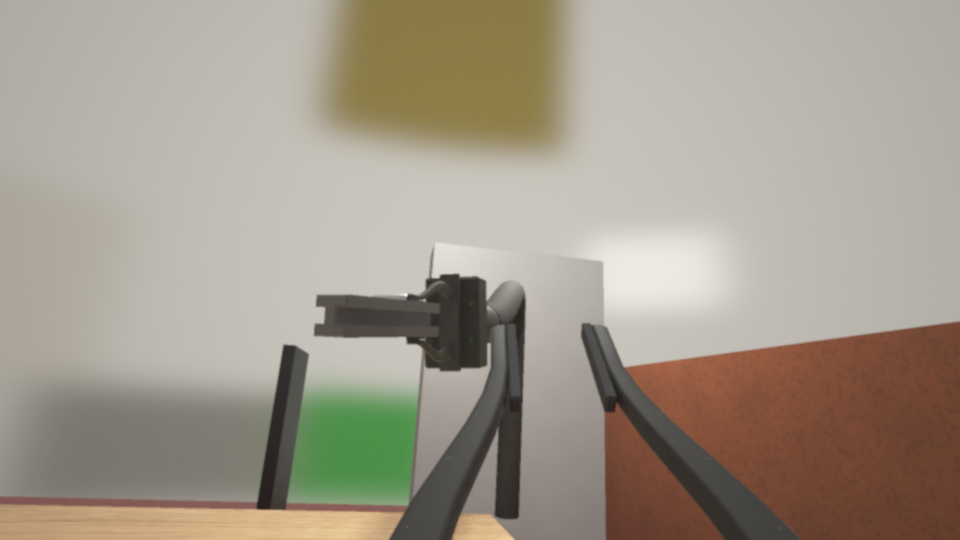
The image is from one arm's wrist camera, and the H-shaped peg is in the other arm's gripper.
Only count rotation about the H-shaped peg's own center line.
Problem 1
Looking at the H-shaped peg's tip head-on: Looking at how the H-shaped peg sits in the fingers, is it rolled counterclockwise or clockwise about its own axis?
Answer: clockwise

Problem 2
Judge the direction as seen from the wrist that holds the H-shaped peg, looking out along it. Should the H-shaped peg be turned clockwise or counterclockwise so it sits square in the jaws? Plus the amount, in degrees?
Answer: clockwise, 3°
